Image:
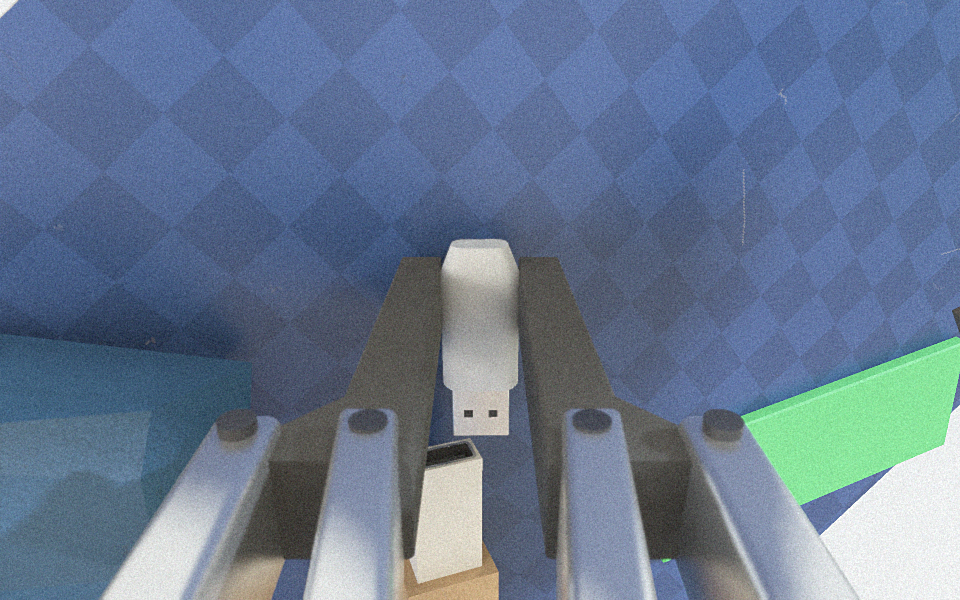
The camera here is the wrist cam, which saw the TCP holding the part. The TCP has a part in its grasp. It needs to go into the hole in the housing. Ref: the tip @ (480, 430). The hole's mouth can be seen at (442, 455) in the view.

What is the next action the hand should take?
Turn the part 20.0° anticlockwise, as seen from its back end. Move the part 8 mm to the left and 3 mm toward the viewer. Then slide it straight in.

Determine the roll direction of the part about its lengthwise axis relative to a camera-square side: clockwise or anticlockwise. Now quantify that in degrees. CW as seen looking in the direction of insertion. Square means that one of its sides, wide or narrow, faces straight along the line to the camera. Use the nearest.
clockwise, 0.2°

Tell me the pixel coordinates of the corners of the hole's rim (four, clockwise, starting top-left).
(411, 454), (466, 442), (474, 456), (417, 468)

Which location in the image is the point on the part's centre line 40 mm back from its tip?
(479, 258)

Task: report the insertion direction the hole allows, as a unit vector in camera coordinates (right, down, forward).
[0.00, 0.92, 0.40]

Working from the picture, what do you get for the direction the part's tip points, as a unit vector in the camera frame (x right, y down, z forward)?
[0.01, 0.92, 0.39]

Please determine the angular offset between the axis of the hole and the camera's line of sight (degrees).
53.5°

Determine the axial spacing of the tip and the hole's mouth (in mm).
4 mm

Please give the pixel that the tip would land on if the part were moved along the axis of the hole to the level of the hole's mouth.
(480, 445)
